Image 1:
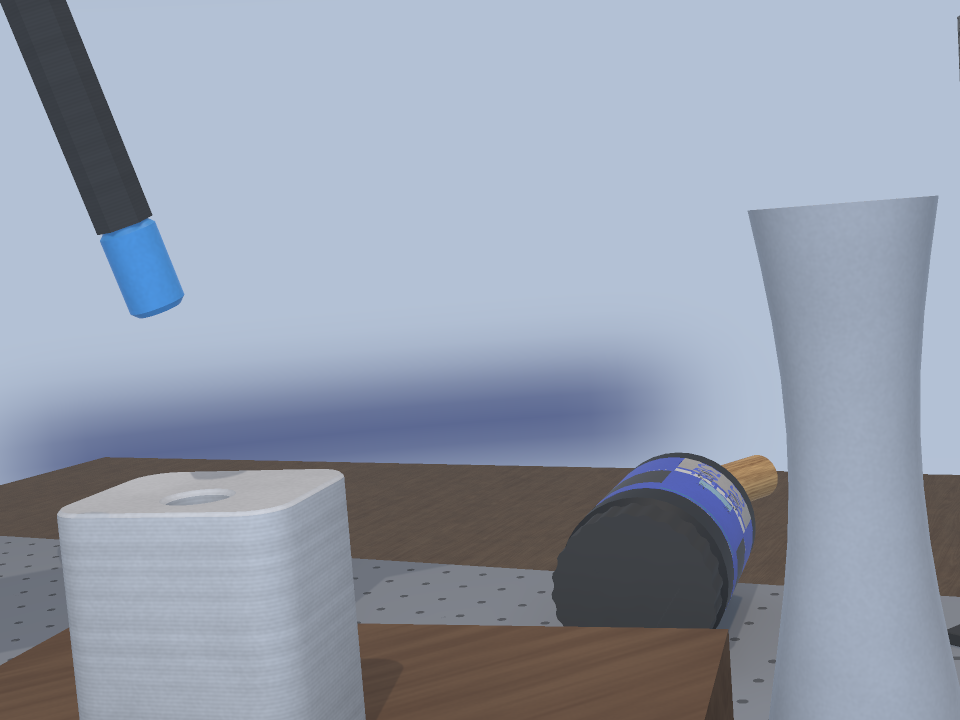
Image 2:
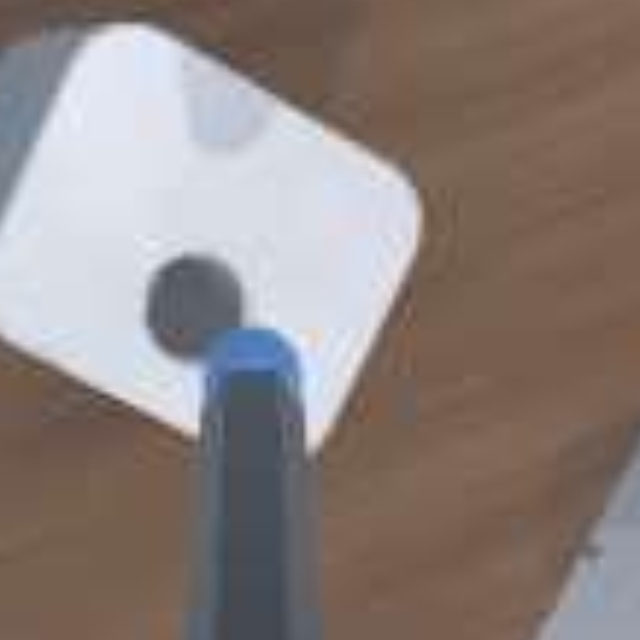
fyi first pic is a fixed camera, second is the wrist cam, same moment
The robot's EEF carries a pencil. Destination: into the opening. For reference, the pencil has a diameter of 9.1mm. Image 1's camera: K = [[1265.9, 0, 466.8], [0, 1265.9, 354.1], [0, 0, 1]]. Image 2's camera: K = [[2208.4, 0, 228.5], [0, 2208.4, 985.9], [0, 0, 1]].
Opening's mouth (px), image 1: (197, 496)
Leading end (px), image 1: (159, 309)
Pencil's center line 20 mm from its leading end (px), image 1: (111, 192)
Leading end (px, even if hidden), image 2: (252, 373)
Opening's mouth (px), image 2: (197, 308)
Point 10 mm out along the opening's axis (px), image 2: (222, 317)
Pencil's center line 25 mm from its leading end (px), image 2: (252, 447)
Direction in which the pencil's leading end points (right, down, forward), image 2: [0.01, -0.49, 0.87]
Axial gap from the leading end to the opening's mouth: 31.8 mm
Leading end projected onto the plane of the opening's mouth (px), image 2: (171, 339)
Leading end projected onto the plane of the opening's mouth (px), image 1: (179, 502)
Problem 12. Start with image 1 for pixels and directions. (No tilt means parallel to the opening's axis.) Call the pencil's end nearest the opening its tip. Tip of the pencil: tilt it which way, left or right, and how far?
16° to the left
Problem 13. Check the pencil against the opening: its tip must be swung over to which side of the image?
Left
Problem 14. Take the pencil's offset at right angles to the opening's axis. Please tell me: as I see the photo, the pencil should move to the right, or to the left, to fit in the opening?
To the right
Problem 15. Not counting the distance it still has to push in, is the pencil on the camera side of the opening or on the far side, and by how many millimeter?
On the camera side, 3.0 mm.
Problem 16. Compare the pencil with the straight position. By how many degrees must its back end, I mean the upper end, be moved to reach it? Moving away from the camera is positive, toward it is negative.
+7°
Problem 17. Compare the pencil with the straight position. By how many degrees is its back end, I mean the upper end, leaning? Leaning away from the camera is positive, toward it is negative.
-7°
